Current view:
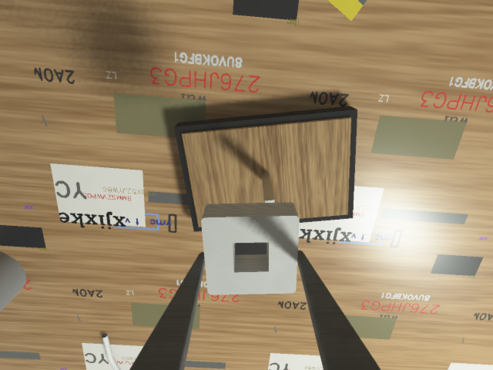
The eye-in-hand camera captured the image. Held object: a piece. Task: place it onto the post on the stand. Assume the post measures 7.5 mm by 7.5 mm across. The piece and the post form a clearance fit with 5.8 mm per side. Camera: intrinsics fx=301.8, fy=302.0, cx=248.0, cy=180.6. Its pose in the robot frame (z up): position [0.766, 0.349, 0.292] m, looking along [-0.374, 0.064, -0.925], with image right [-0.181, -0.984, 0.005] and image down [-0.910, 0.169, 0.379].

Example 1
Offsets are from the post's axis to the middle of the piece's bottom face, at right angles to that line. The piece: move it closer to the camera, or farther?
Farther

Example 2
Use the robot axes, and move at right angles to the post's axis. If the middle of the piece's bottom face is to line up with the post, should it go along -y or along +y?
-y

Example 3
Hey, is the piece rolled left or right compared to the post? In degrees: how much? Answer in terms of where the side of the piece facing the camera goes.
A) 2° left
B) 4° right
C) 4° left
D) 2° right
B

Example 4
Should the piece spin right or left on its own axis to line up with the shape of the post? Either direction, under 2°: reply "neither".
left

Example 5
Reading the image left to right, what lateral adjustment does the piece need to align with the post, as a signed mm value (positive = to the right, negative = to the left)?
+15 mm

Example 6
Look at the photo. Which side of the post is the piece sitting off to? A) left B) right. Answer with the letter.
A

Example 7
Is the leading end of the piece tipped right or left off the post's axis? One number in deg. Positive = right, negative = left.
0

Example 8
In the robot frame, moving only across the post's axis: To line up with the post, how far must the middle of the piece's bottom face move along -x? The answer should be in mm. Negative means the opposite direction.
+9

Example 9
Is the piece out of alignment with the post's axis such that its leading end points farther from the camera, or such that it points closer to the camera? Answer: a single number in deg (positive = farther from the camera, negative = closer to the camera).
0

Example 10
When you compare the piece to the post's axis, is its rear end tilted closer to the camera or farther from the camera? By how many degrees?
0°

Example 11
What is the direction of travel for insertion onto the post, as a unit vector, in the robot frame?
[0.00, 0.00, -1.00]

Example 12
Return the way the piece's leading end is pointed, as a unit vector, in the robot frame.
[0.00, 0.00, -1.00]

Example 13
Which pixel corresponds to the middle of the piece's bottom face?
(250, 241)

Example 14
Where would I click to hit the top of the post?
(269, 204)

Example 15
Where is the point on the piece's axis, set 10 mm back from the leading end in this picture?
(250, 251)

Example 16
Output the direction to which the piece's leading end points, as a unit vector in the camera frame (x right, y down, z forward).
[-0.01, -0.38, 0.93]

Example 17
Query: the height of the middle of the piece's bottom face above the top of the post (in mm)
60

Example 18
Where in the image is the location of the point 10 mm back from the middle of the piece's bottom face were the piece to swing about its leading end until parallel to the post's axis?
(250, 251)

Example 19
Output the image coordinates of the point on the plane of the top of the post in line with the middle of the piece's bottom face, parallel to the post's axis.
(249, 197)
